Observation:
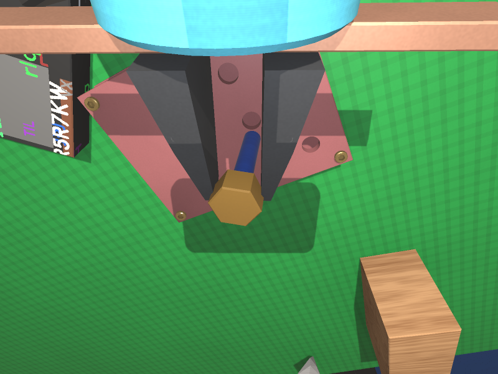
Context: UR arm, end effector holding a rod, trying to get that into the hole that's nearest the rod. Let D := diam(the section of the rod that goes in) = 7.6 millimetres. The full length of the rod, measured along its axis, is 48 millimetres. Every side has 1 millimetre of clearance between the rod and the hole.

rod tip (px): [252, 138]
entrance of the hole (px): [251, 120]
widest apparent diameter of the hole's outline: 19 px
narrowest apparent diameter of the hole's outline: 18 px
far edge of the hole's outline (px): [251, 129]
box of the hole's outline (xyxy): [242, 111, 260, 129]
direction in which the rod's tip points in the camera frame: [0.13, -0.61, 0.78]
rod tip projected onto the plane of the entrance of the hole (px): [253, 120]
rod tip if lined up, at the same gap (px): [250, 138]
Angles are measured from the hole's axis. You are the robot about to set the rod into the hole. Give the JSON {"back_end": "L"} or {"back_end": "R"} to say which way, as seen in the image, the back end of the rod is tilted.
{"back_end": "L"}
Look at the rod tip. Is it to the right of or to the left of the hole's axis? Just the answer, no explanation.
right
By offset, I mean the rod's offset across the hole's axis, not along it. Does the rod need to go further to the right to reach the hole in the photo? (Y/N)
N
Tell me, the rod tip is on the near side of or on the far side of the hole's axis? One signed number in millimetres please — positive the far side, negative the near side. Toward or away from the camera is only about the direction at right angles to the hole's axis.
0.0
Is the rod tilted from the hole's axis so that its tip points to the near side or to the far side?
near side
